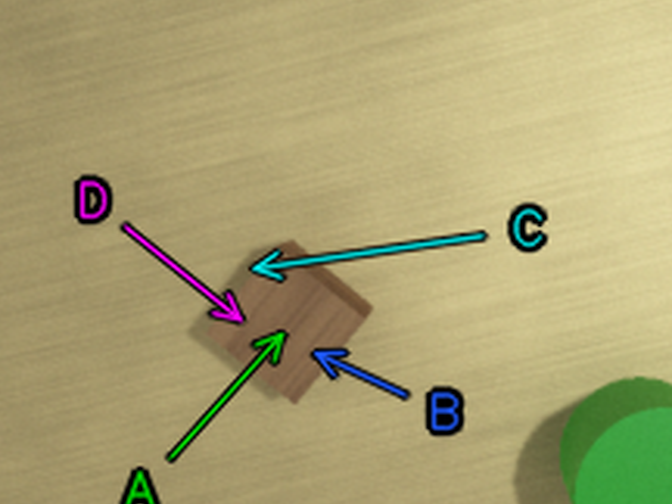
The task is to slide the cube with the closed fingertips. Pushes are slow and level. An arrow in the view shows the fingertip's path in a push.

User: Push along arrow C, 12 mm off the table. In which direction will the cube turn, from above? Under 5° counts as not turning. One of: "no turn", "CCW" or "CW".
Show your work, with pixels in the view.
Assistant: The push goes from (482, 236) to (254, 268).
In the view, it goes mostly left.
The center of mass is at (293, 319).
The push's line passes above the center of mass.
Pushing left, above the center of mass, turns it counterclockwise.
Answer: CCW
